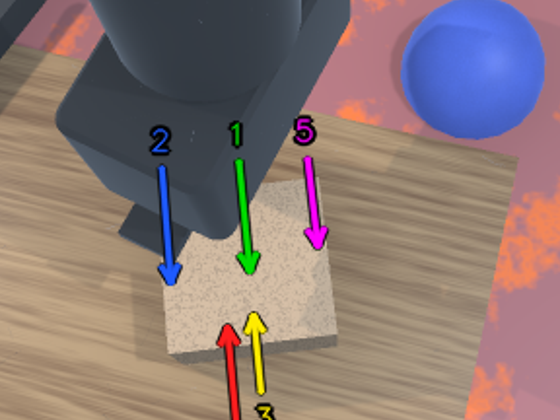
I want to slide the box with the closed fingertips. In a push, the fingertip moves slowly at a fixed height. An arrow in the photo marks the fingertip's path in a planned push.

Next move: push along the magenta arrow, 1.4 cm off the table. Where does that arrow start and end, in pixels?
From (307, 159) to (317, 245)

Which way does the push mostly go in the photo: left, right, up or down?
down

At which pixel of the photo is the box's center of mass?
(249, 273)

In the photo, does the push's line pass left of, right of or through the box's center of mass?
Right of it

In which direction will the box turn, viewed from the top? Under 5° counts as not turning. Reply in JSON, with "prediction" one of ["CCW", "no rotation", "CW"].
{"prediction": "CW"}
